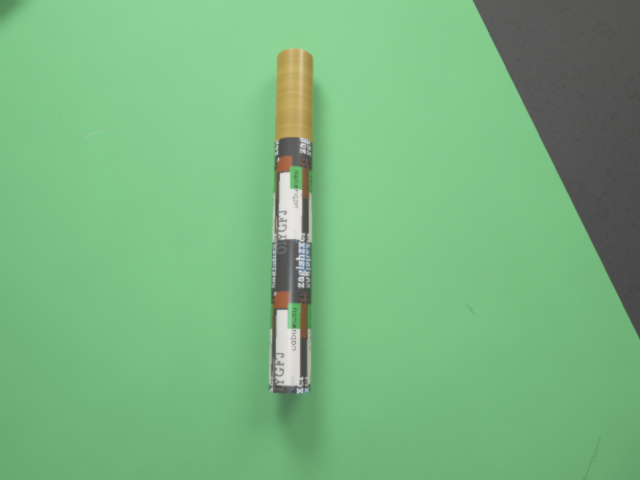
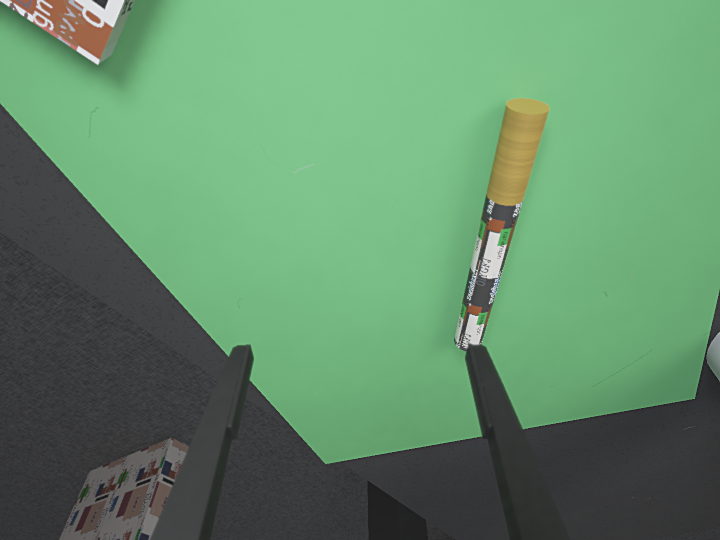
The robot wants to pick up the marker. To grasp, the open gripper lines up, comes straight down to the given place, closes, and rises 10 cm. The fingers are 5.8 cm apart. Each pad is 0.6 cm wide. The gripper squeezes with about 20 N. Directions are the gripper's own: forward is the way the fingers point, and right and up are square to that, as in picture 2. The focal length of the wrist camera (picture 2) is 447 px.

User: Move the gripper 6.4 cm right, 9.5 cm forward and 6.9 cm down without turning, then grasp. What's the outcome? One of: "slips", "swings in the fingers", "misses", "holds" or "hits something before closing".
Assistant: holds

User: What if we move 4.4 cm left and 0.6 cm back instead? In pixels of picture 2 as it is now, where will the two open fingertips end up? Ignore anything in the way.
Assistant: (80, 369) and (302, 368)

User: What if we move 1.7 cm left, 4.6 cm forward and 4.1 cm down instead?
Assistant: (246, 325) and (388, 324)

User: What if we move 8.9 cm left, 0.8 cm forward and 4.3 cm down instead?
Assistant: (18, 412) and (185, 411)

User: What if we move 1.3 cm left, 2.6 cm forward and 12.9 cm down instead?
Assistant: (276, 470) and (390, 469)
